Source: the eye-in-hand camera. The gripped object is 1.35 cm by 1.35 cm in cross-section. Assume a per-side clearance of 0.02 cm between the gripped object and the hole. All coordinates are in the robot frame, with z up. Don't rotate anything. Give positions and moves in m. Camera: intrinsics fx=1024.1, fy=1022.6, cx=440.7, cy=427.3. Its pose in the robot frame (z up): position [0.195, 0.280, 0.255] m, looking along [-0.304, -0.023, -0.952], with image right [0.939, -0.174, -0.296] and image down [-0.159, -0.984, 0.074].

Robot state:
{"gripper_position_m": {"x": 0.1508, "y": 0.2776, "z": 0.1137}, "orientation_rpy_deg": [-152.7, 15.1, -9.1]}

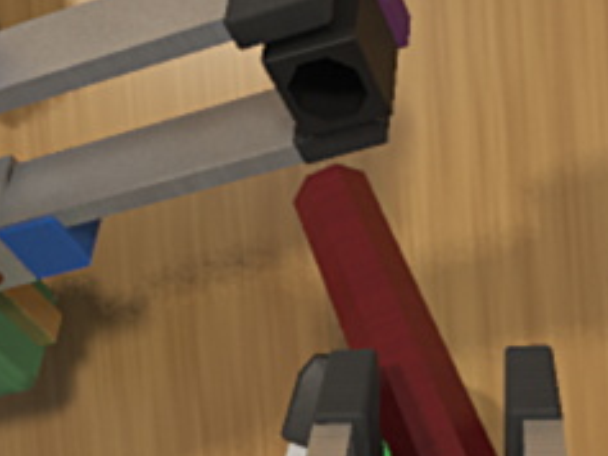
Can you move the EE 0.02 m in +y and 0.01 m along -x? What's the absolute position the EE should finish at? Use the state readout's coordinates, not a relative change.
{"x": 0.1408, "y": 0.2976, "z": 0.1137}

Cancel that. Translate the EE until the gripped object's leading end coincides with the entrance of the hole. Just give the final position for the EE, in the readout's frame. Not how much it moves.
{"x": 0.1496, "y": 0.2993, "z": 0.1038}
